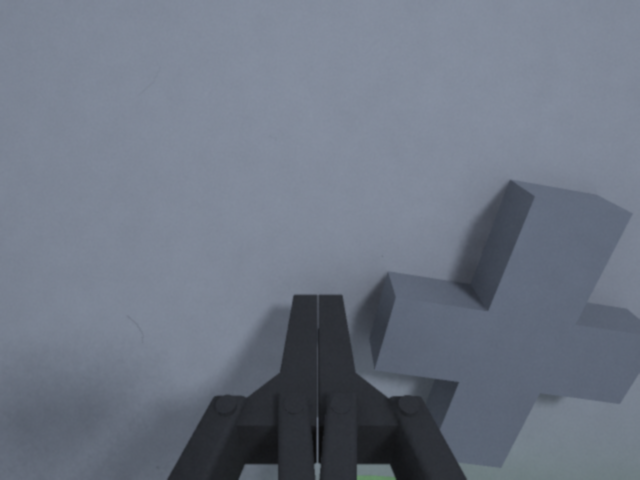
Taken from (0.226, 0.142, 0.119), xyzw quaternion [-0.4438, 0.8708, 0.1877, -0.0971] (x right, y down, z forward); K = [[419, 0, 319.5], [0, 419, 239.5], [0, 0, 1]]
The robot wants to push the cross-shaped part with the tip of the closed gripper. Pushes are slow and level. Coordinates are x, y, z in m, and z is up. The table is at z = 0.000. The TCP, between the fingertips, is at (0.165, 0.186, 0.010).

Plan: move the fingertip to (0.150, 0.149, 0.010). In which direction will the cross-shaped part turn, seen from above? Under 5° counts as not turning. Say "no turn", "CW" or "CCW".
CW

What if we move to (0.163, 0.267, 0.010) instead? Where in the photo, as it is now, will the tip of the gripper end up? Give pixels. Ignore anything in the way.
(139, 431)

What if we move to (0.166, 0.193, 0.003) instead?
(299, 310)

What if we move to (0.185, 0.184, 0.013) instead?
(285, 269)
